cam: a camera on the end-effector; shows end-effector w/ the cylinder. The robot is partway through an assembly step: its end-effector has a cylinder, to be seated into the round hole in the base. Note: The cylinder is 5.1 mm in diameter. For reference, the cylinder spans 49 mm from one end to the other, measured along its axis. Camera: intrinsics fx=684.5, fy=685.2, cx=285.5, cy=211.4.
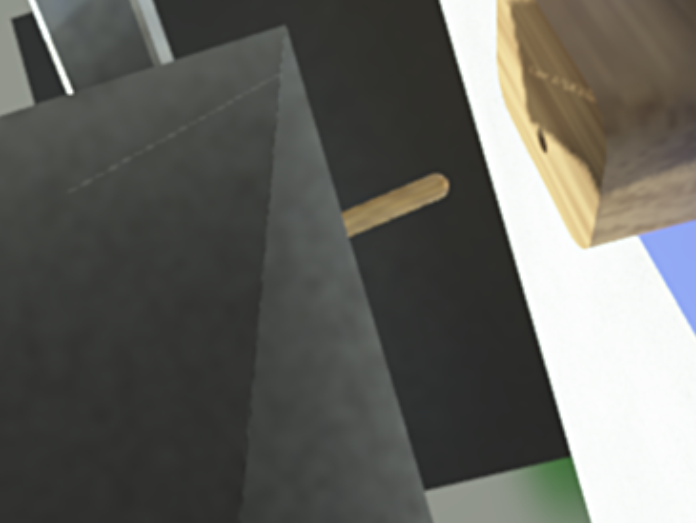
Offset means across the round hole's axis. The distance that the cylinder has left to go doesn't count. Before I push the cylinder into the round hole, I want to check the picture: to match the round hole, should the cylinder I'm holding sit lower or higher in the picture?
higher

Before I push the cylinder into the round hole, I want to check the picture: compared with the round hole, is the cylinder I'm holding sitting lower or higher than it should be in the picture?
lower

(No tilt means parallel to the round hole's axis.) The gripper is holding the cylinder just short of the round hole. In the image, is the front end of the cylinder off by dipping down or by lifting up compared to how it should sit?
up

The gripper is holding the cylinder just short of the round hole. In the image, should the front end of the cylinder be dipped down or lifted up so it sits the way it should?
down

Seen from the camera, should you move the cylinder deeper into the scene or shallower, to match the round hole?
Shallower
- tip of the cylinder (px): (446, 181)
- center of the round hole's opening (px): (542, 140)
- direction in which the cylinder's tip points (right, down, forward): [0.92, -0.39, 0.03]
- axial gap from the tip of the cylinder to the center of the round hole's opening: 20.3 mm
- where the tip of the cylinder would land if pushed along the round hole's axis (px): (541, 154)
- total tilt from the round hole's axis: 10°
